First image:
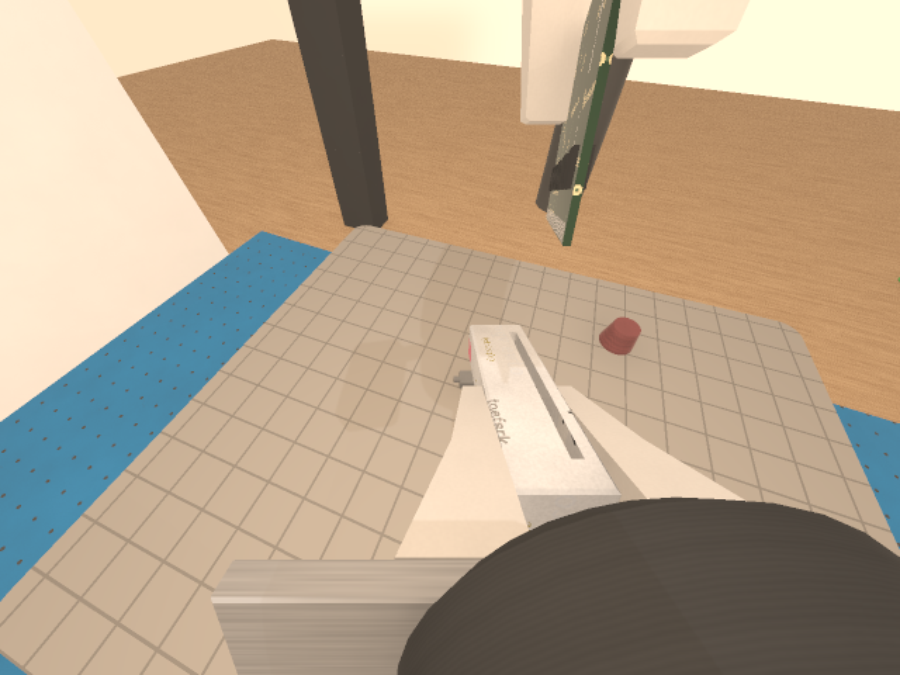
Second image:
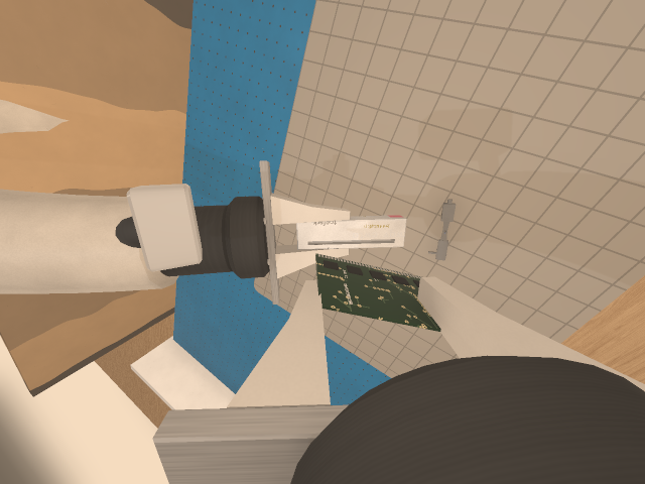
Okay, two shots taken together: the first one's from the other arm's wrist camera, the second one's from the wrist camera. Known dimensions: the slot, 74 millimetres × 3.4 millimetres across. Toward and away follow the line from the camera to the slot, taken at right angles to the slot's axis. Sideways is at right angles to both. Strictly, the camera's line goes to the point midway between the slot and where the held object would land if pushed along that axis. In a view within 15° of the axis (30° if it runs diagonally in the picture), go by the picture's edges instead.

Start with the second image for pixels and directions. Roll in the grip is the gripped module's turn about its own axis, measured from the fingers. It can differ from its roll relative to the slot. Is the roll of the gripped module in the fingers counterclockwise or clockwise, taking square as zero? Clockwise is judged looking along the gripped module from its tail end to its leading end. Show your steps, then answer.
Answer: Across its leading end, its midline runs from [317, 254] to [420, 277]
Square in the fingers, that would run from [316, 268] to [424, 264]
So it's rolled about 15° clockwise
So: clockwise
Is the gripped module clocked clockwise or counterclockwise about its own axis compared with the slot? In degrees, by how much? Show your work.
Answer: Across its leading end, its midline runs from [317, 254] to [420, 277]
Matched to the slot, that would run from [316, 268] to [424, 264]
So it's rolled about 15° clockwise
So: 15° clockwise
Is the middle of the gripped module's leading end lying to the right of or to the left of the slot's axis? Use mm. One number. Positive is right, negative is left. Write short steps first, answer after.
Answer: Leading end at [370, 266], slot at [351, 242]
Gap along the axis ≈ 49.6 mm
Pushed straight in, it lands at [355, 241]
Its miss has a component of 3.8 px right
Scale that way ≈ 1.19 px/mm
Offset = 3.8 / 1.19 = 3.2 mm
So: +3.2
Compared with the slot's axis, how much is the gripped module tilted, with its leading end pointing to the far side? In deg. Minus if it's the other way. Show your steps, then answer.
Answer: Leading end at [370, 266]
50 mm back along its center line: [401, 320]
If it were straight, that would be at [401, 316]
The difference has a component of 3.5 px to the far side
At about 1.95 px/mm, that's 3.5 / 1.95 = 1.8 mm
Its tail end leans asin(1.8 / 50) = 2° that way, so its leading end points to the near side
So: -2
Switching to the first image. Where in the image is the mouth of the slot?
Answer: [535, 376]
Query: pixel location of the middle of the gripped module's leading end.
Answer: [553, 227]
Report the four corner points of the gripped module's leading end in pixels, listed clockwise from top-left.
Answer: [545, 218], [550, 219], [569, 245], [561, 244]
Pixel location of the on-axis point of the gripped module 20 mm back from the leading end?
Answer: [568, 149]
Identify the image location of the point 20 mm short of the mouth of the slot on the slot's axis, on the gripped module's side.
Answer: [543, 324]
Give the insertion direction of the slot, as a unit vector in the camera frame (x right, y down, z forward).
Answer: [0.00, 0.90, 0.43]
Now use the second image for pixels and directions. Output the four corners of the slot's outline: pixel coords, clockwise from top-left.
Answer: [307, 241], [394, 239], [394, 242], [307, 245]
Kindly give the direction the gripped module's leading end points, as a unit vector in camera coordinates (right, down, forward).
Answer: [-0.02, -0.35, 0.94]
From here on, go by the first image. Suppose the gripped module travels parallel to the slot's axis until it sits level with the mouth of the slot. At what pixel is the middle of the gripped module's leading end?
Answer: [531, 370]
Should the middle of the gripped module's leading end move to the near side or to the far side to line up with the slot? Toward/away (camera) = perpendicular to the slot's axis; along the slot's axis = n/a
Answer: near side
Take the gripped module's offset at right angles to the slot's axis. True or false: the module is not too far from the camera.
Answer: False
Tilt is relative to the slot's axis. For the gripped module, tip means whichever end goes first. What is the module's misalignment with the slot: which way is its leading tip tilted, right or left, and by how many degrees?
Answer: Left, 2 degrees
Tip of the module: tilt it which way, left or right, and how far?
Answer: 2° to the right
